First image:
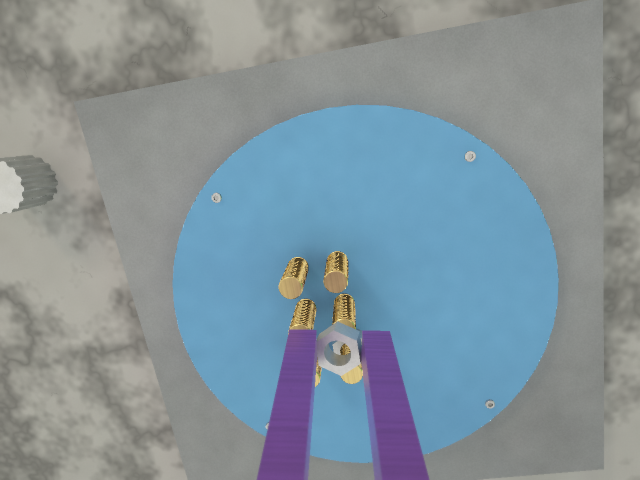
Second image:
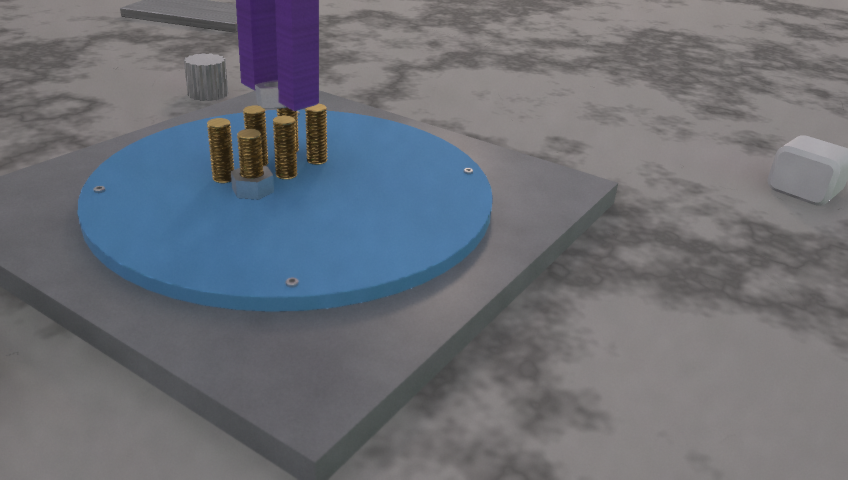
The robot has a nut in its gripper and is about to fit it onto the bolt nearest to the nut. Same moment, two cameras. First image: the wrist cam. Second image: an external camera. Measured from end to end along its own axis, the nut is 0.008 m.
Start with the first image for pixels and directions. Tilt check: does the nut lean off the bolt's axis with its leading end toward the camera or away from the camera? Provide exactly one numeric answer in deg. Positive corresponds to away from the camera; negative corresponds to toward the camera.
2

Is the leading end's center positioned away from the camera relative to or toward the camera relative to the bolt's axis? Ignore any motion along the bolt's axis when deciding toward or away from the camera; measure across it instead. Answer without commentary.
Away

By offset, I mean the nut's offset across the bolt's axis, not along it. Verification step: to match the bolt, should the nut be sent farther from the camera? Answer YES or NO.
NO

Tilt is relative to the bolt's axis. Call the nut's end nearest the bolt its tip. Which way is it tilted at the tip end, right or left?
right
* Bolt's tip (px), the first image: [343, 329]
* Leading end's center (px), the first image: [341, 343]
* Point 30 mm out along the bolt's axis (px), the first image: [342, 370]
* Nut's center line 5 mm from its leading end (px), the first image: [339, 349]
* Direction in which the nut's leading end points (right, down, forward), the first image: [0.21, -0.22, 0.95]
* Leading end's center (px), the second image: [278, 104]
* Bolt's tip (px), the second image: [284, 119]
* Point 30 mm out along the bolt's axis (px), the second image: [280, 51]
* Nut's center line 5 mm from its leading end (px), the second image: [276, 92]
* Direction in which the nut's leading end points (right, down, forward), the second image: [0.02, 0.92, 0.40]
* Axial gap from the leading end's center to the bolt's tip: 7 mm
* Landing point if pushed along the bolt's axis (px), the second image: [278, 119]
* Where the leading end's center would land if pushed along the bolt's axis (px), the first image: [341, 334]
